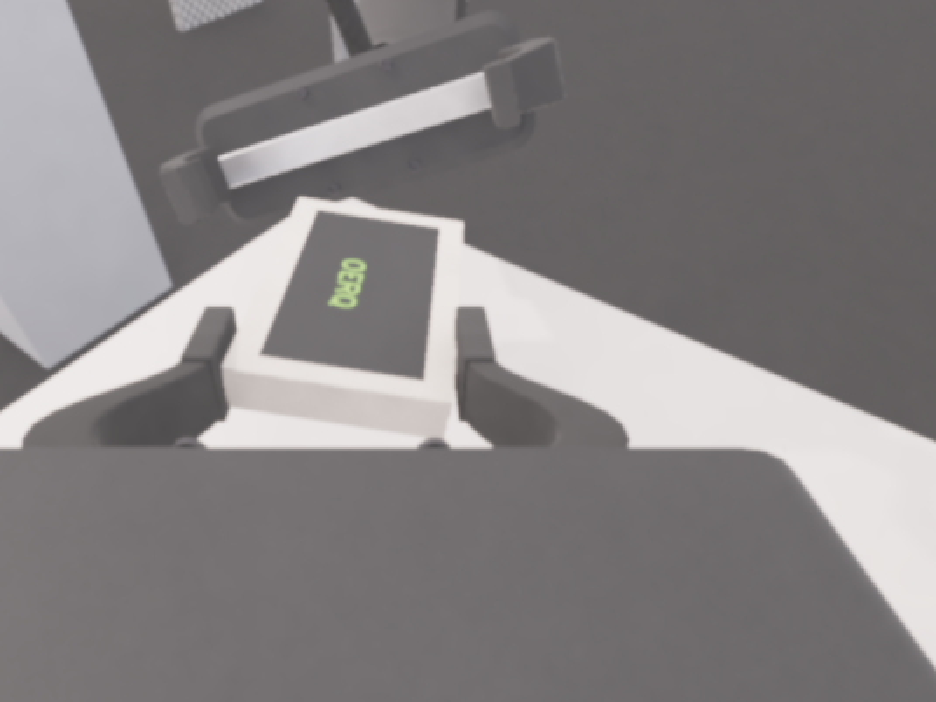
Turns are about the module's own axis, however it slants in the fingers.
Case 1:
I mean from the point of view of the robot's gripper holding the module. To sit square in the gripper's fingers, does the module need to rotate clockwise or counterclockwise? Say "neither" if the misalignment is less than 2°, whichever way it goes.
Counterclockwise
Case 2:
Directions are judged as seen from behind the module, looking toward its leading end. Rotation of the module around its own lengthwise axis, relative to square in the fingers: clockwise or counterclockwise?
Clockwise
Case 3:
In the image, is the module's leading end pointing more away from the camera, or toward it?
Away
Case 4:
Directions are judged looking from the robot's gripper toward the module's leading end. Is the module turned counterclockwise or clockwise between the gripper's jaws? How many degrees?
6.2° clockwise
